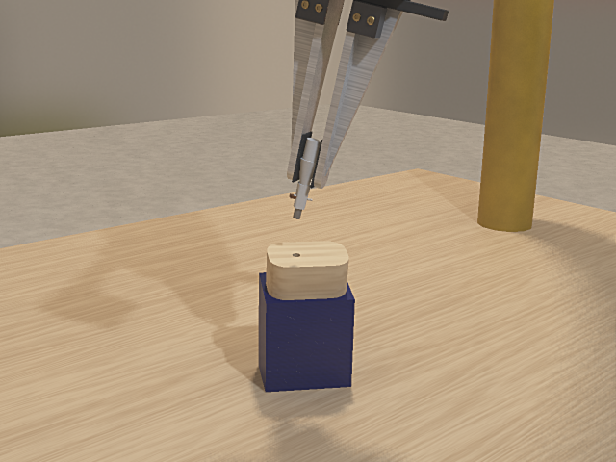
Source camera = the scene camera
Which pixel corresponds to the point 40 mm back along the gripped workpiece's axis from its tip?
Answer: (311, 155)
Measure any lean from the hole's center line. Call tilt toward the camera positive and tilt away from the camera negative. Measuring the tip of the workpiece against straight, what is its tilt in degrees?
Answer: +9.1°
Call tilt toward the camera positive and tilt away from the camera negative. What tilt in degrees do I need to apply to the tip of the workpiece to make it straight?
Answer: -9.1°
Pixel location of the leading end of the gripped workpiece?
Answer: (296, 218)
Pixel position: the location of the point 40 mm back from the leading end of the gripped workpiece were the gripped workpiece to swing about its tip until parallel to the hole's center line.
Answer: (299, 156)
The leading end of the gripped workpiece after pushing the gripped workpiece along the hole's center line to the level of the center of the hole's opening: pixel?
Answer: (294, 254)
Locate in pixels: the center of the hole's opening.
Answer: (296, 255)
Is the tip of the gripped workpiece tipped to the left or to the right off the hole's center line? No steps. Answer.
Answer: Left
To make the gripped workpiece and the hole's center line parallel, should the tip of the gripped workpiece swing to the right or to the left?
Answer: Right
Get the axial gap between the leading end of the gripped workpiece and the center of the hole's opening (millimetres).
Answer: 25.1 mm
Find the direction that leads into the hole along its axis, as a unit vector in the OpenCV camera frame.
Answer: [-0.05, 0.89, 0.45]
